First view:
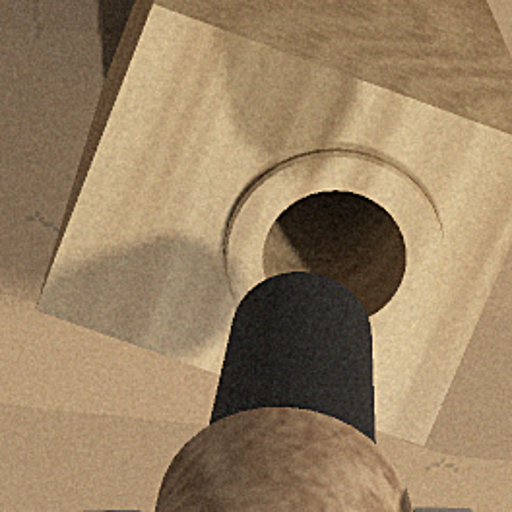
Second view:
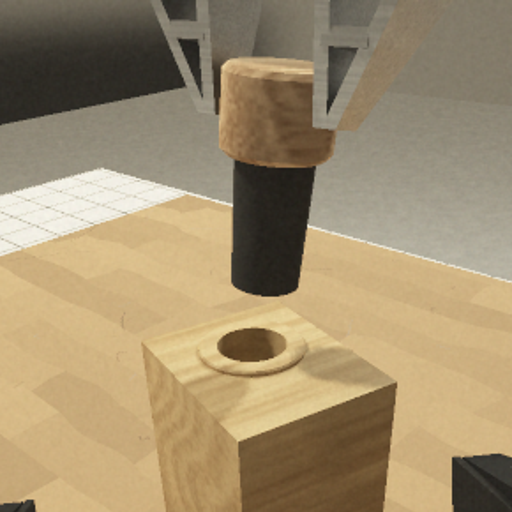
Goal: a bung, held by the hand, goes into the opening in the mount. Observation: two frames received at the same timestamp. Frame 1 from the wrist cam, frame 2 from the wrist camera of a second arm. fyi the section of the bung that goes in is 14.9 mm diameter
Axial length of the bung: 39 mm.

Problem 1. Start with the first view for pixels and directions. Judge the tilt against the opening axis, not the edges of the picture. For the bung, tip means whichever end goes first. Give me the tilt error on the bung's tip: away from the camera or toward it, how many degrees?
Toward the camera, 4°
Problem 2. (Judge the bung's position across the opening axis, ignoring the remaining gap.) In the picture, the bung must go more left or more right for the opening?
More right
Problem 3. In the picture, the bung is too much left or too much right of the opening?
Too much left
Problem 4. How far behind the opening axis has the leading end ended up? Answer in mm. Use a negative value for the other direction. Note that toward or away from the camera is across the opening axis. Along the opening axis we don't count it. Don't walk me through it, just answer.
0
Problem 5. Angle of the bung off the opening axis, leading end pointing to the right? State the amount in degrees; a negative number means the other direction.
+4
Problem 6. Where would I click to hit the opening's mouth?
x=334, y=258
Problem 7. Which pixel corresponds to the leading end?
x=301, y=334
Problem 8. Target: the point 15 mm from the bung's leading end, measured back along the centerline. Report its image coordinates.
x=292, y=434
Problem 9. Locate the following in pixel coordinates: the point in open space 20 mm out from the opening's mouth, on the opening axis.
x=342, y=357
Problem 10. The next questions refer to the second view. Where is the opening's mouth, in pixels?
x=252, y=344
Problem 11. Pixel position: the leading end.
x=264, y=282
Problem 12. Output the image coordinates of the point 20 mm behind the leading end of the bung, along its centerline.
x=273, y=181
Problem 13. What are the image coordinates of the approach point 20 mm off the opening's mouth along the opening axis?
x=248, y=256
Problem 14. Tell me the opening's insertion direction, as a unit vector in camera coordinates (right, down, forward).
[0.04, 0.81, 0.58]
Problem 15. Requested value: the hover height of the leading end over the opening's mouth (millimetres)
15
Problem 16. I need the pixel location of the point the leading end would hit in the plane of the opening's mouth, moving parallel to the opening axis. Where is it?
x=266, y=348
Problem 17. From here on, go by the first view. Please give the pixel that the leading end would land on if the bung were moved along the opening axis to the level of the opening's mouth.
x=299, y=261
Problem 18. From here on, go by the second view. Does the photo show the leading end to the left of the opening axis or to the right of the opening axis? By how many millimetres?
3 mm right
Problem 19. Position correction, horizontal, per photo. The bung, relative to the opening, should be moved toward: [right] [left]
Left
